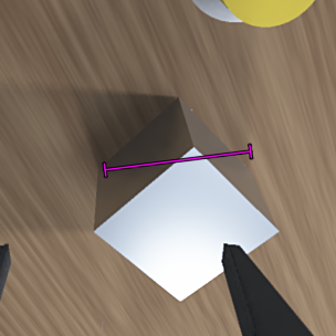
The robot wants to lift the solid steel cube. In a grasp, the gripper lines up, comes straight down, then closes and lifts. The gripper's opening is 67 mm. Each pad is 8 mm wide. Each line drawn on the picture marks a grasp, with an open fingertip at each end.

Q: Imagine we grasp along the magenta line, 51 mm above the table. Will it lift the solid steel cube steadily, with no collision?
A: No.
